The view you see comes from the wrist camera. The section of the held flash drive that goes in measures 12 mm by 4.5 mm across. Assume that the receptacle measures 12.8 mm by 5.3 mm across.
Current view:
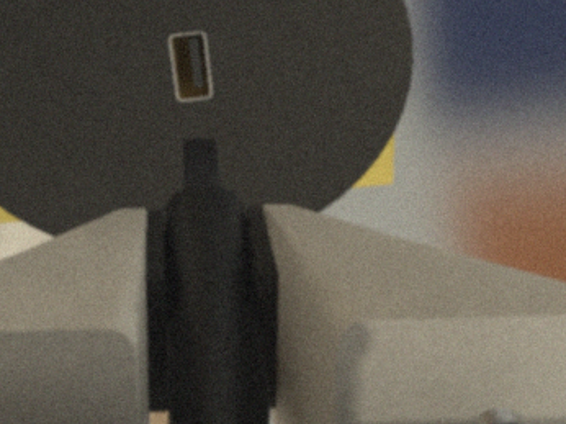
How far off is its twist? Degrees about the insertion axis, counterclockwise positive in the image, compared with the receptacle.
-5.7
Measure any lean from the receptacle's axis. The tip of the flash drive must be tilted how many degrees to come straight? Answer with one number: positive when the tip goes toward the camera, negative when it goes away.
+2.2°
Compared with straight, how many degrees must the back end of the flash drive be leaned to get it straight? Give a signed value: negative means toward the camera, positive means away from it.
+2.2°
